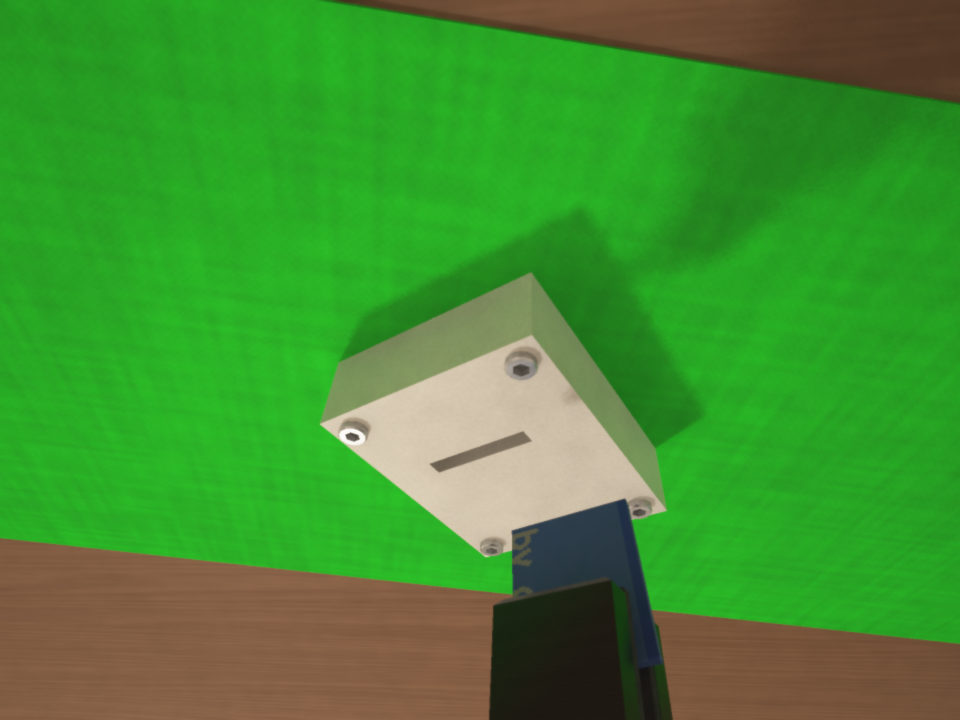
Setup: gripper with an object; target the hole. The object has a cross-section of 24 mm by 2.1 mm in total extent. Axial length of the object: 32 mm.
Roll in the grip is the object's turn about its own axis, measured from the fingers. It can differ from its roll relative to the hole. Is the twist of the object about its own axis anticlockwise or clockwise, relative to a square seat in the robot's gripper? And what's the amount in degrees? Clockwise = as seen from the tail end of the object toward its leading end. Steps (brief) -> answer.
Across its leading end, its midline runs from (513, 532) to (626, 500)
Square in the fingers, that would run from (517, 537) to (623, 495)
So it's rolled about 8° clockwise
Answer: Clockwise, 8 degrees

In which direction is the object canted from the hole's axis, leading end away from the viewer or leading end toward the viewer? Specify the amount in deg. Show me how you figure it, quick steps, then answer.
Leading end at (568, 517)
10 mm back along its center line: (573, 559)
If it were straight, that would be at (571, 564)
The difference has a component of 4.6 px toward the viewer
At about 2.55 px/mm, that's 4.6 / 2.55 = 1.8 mm
Its tail end leans asin(1.8 / 10) = 10° that way, so its leading end points away from the viewer
Answer: Away, 10 degrees

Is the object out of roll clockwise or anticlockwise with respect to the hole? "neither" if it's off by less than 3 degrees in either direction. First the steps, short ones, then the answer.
Across its leading end, its midline runs from (513, 532) to (626, 500)
Matched to the hole, that would run from (516, 537) to (624, 496)
So it's rolled about 7° clockwise
Answer: Clockwise

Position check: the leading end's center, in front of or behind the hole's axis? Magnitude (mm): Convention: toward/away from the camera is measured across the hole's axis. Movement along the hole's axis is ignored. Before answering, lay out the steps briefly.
Leading end at (568, 517), hole at (479, 452)
Gap along the axis ≈ 20.1 mm
Pushed straight in, it lands at (564, 437)
Its miss has a component of 17.0 px toward the viewer
Scale that way ≈ 2.67 px/mm
Offset = 17.0 / 2.67 = 6.4 mm
Answer: In front, 6.4 mm

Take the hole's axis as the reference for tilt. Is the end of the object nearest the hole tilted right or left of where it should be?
left

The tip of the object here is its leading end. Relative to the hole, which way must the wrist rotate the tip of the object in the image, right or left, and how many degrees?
Right, 2 degrees
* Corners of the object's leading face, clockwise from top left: (511, 529), (625, 497), (628, 504), (515, 535)
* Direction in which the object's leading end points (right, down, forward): [0.03, -0.57, 0.82]
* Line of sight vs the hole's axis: 54 degrees
